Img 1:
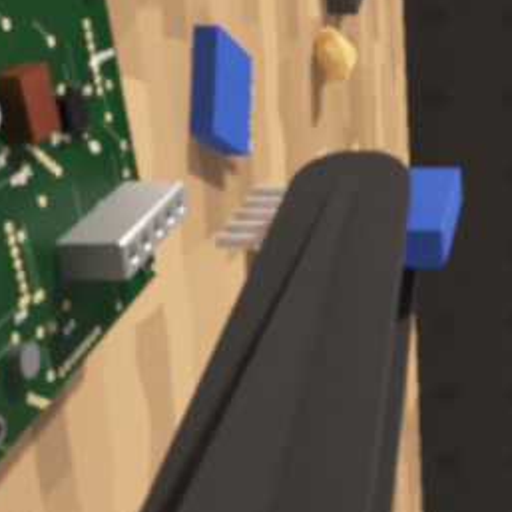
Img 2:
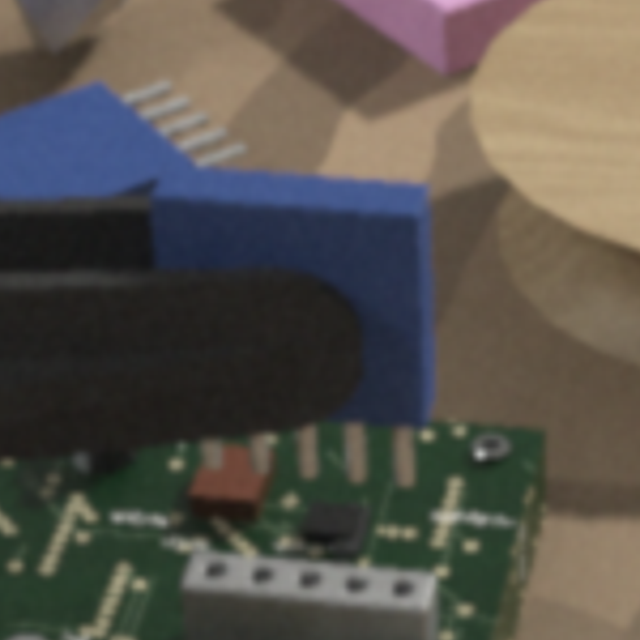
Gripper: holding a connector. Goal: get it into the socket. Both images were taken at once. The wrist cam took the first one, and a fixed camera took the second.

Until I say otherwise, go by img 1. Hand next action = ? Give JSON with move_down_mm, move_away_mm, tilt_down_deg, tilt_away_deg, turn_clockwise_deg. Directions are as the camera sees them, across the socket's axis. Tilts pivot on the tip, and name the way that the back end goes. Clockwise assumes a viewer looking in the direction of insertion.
{"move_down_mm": 1.9, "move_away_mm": 0.5, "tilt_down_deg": 0, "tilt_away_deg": 0, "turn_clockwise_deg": 0}
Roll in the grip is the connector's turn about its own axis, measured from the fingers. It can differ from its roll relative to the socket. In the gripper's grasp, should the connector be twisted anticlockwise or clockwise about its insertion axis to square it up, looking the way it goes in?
Anticlockwise
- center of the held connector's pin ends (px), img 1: (236, 215)
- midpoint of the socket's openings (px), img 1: (158, 227)
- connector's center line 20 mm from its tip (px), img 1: (361, 214)
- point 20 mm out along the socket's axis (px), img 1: (282, 226)
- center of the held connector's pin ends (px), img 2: (308, 472)
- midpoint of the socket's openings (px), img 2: (307, 578)
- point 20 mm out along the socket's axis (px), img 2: (297, 428)
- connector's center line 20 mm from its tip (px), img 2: (297, 314)
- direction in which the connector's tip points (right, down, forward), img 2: [0.02, 0.77, 0.64]
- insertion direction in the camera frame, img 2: [0.02, 0.77, 0.64]
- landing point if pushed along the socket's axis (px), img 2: (314, 567)
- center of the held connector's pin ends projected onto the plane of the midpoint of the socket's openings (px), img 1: (157, 215)
